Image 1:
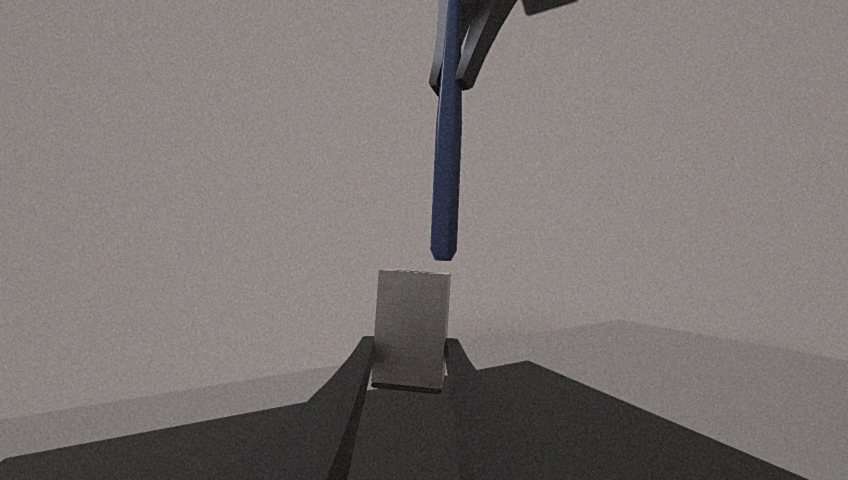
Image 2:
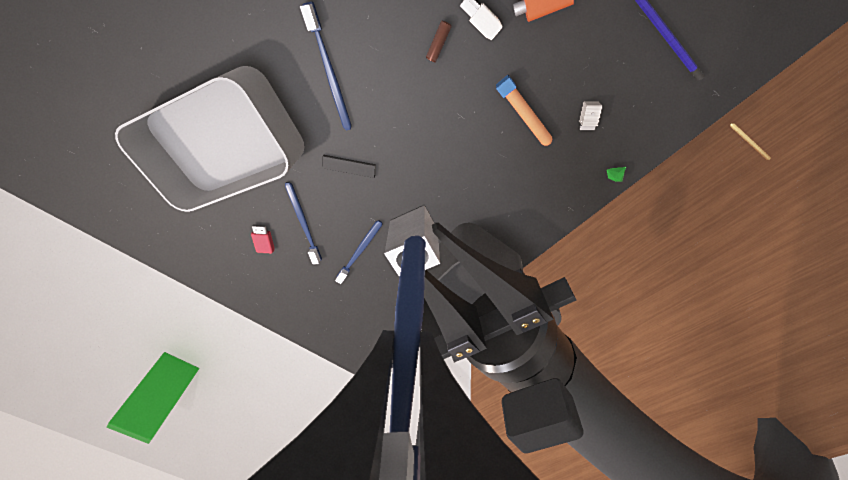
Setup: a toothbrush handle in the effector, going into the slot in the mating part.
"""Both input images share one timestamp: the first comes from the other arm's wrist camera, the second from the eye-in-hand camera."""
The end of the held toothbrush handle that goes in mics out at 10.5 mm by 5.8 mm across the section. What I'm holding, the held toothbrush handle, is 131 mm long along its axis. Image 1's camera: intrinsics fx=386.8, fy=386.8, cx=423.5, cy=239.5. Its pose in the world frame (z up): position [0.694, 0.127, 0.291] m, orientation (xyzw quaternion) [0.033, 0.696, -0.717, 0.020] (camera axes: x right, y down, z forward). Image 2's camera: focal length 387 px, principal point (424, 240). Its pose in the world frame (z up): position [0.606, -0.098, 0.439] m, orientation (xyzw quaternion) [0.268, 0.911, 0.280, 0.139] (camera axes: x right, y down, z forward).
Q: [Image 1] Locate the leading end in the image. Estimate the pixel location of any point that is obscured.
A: (442, 260)
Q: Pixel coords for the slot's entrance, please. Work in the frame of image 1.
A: (416, 271)
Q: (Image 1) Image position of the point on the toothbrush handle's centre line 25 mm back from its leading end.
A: (445, 195)
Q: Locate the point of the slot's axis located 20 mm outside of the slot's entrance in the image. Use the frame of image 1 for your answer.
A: (420, 214)
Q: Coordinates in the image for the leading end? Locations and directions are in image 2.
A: (415, 238)
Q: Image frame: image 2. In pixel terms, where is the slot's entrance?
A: (412, 258)
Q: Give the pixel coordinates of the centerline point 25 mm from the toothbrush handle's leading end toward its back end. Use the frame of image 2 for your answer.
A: (412, 267)
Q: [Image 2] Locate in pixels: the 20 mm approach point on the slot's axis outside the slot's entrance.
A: (411, 281)
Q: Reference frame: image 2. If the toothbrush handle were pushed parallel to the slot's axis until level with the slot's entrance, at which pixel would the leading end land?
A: (415, 234)
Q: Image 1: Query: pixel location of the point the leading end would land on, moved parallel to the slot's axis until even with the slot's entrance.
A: (442, 272)
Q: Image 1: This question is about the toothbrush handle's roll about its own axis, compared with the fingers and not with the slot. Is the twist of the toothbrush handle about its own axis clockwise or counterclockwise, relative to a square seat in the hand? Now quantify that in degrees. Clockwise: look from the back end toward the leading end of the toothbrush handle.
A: 9° counterclockwise
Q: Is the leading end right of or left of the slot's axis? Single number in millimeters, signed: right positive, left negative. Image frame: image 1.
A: 9
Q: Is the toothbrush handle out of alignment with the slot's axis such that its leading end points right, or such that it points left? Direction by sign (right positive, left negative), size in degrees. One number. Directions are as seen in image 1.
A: 1
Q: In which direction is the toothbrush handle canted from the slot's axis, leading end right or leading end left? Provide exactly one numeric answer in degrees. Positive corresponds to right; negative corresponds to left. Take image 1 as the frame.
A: 1
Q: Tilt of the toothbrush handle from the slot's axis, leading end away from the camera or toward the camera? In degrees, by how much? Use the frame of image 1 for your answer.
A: 1° toward
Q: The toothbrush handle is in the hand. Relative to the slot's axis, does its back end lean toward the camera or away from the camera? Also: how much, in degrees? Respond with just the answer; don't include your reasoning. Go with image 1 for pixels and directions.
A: 1° away
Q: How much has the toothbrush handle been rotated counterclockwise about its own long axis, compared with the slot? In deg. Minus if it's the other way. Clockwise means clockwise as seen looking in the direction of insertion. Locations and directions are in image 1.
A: -20
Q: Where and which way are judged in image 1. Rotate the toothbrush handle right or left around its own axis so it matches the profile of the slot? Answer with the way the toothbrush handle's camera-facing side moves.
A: right
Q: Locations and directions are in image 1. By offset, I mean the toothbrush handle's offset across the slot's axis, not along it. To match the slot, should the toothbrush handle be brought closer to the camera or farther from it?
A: Closer
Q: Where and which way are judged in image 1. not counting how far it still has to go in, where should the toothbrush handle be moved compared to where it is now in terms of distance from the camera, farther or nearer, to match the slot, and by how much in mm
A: nearer, 11 mm
